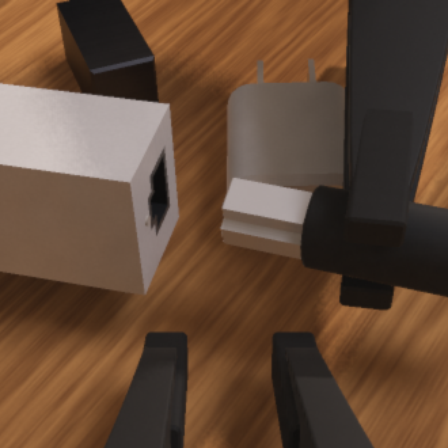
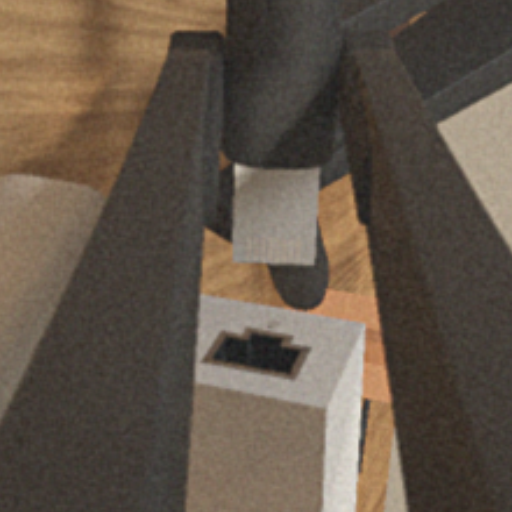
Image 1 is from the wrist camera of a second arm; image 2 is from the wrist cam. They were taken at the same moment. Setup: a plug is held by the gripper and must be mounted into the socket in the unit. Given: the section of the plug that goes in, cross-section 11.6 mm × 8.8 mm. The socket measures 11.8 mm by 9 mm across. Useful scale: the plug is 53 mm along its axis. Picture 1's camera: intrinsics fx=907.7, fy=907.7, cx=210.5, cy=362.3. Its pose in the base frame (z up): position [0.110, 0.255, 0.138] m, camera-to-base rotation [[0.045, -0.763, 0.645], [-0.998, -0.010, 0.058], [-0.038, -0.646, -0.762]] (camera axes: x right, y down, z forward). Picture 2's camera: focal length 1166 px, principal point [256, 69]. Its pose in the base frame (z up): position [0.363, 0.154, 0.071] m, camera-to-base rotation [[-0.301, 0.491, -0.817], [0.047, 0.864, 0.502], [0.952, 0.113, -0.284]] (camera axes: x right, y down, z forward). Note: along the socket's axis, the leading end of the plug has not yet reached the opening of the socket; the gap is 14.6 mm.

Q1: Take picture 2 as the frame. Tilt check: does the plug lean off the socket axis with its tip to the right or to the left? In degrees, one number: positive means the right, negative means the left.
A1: -1
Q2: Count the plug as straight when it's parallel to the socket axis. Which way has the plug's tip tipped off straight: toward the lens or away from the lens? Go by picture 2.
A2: Toward the lens, by 4°.
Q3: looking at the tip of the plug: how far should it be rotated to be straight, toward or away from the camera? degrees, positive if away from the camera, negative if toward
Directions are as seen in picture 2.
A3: +4°
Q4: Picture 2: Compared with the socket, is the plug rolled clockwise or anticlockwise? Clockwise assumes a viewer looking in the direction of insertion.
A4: anticlockwise
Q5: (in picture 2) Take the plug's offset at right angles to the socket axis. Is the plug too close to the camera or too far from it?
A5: Too far
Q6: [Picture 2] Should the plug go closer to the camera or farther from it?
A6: Closer
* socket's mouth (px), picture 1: [160, 191]
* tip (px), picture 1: [230, 210]
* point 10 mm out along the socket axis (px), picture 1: [211, 199]
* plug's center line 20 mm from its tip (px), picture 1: [337, 231]
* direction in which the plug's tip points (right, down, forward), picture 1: [-0.94, -0.23, 0.24]
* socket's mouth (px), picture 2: [256, 354]
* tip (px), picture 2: [272, 254]
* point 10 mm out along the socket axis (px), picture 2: [258, 293]
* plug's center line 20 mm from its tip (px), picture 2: [278, 121]
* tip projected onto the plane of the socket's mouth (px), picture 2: [270, 343]
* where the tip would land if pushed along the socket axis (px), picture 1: [154, 199]
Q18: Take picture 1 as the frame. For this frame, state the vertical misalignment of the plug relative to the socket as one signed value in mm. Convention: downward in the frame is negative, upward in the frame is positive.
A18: -1.6 mm
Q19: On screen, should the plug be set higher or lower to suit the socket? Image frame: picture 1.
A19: higher
